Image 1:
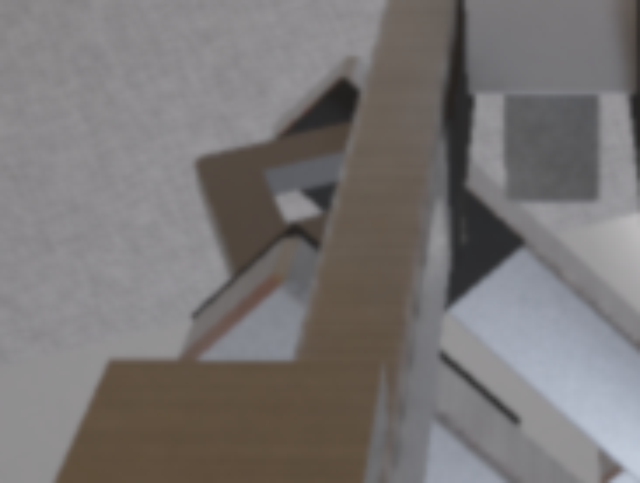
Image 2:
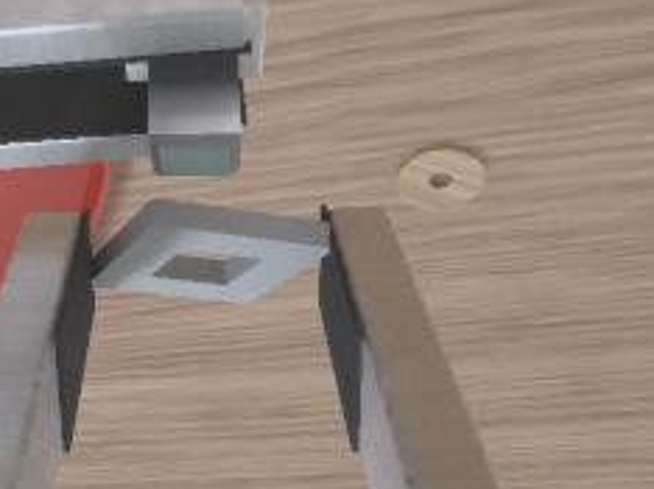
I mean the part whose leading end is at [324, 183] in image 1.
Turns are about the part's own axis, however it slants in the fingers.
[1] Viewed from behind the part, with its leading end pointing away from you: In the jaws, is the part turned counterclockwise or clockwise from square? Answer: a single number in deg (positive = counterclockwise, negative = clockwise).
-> -24.7
